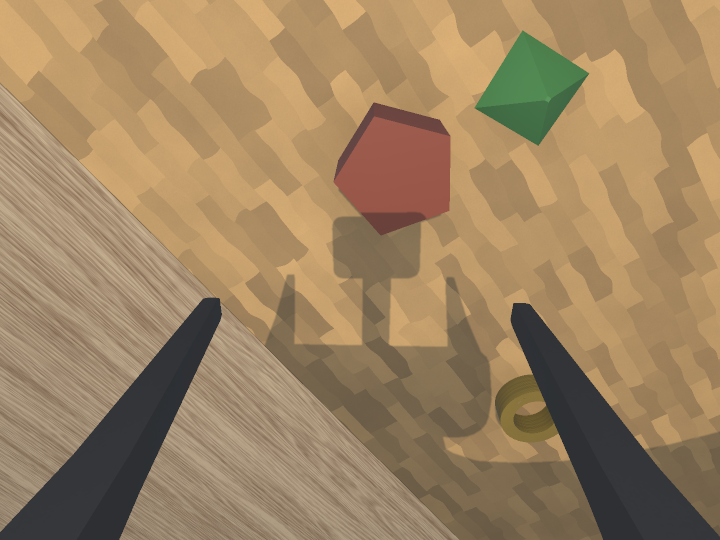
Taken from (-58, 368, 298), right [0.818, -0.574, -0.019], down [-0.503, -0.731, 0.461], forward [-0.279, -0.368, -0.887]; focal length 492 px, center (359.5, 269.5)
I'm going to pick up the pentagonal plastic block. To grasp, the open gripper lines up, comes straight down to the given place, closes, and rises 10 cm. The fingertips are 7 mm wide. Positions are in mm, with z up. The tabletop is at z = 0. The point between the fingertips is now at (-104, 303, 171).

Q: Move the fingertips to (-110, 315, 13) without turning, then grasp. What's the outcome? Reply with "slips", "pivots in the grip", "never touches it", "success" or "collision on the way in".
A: collision on the way in

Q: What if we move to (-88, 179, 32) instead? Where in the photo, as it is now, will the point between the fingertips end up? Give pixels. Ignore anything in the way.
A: (498, 318)

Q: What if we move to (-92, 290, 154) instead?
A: (417, 293)

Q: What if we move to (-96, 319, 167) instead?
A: (355, 250)

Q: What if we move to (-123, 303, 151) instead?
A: (319, 304)
